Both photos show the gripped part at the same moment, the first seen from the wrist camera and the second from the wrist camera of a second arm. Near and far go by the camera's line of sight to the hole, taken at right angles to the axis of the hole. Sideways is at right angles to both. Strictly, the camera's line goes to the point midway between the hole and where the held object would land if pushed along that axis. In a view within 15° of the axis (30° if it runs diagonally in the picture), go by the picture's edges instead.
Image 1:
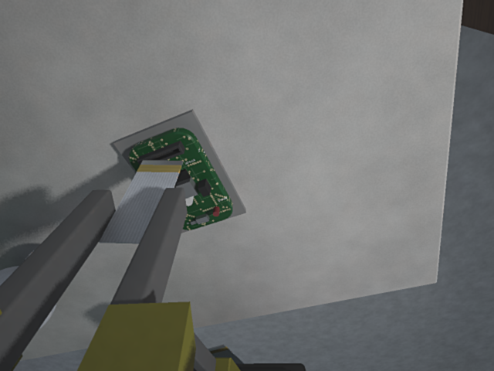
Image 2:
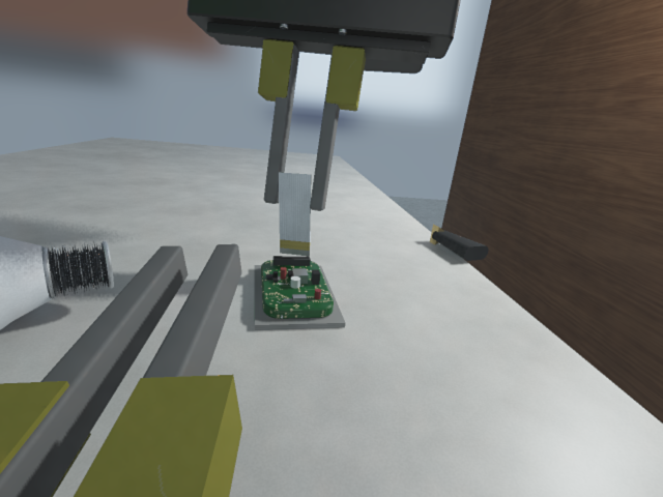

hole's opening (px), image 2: (291, 257)
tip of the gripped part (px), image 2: (294, 254)
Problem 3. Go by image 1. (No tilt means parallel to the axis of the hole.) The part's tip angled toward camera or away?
toward
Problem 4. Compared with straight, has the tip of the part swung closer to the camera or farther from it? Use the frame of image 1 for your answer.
closer
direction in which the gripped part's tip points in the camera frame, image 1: [0.04, -0.62, 0.78]
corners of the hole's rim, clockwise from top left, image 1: (140, 162), (177, 148), (180, 152), (143, 166)
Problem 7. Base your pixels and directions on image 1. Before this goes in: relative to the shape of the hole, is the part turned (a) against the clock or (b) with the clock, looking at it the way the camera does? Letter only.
b
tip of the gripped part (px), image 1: (163, 161)
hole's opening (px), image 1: (160, 157)
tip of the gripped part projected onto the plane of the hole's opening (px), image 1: (164, 158)
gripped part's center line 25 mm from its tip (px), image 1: (149, 192)
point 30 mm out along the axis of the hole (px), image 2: (294, 215)
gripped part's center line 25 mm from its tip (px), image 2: (294, 219)
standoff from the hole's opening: 2.8 mm
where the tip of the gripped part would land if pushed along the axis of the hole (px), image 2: (294, 258)
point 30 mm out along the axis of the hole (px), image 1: (145, 192)
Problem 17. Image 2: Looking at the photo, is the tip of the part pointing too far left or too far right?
It's pointing too far right.
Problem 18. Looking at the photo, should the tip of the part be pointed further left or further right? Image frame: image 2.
It should be pointed further left.
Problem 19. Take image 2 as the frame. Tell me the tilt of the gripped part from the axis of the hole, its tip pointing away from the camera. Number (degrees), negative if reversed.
1
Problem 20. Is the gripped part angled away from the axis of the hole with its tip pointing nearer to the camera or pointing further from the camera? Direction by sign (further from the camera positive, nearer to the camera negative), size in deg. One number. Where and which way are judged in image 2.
1
